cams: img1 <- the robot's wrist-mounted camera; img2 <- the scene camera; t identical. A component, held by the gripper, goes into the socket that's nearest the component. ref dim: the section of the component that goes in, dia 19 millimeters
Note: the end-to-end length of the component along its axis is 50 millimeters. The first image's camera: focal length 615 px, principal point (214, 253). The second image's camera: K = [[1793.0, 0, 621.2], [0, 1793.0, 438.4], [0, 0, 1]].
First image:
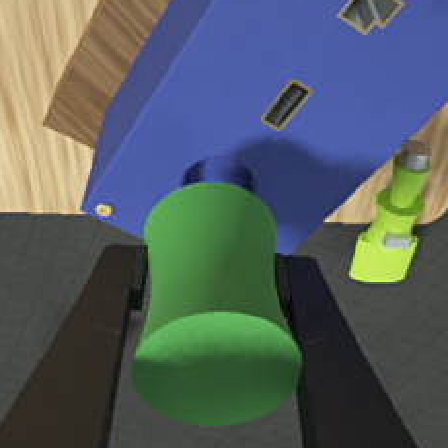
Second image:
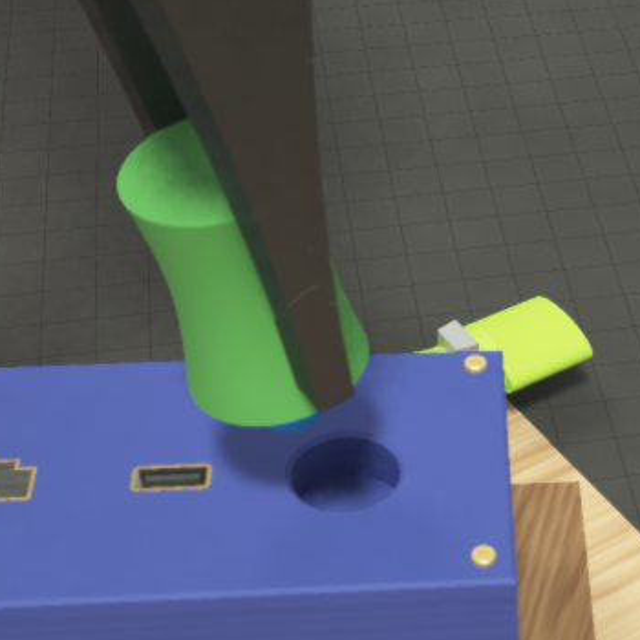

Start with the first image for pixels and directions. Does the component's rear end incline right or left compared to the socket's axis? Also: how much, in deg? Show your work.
Tip at (208, 212)
50 mm back along its center line: (217, 371)
If it were straight, that would be at (203, 390)
The difference has a component of 13.4 px right
At about 5.53 px/mm, that's 13.4 / 5.53 = 2.4 mm
Its rear end leans asin(2.4 / 50) = 3° that way, so its tip points left
Answer: 3 deg right
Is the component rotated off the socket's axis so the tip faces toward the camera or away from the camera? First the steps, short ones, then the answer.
If it were straight, the component would be seen about 41° from end-on
It's seen about 35° from end-on
Its rear end leans 41 - 35 = 6° toward the camera, so its tip points away from the camera
Answer: away
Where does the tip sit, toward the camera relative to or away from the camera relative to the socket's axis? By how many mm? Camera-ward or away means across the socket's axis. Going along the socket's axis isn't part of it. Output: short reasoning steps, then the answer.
The first image: tip at (208, 212), socket at (218, 187)
The second image: tip at (292, 409), socket at (345, 470)
Let g be the gap along the axis, d the offset away from the first image's camera, and s the offset to the right in the first image
s ≈ -2.5 mm
In the first image it looks 5.9 mm out along the axis: 0.63 g + 0.78 d + 0.01 s = 5.9
In the second image it looks -7.6 mm across the axis (right is positive): 0.9 d - 0.44 s = -7.6
Solving: g = 21.4 mm, d = -9.7 mm
Answer: 9.7 mm toward
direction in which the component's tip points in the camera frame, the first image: [-0.04, -0.62, 0.78]
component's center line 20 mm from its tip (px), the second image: (265, 319)
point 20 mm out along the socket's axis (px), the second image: (336, 386)
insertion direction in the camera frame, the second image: [-0.03, 0.74, 0.68]
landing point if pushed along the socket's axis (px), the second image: (304, 499)
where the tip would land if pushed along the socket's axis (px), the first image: (210, 158)
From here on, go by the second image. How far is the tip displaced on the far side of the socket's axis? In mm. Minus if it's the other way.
-6.3
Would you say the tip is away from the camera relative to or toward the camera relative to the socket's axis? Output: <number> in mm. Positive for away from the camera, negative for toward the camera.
-6.3
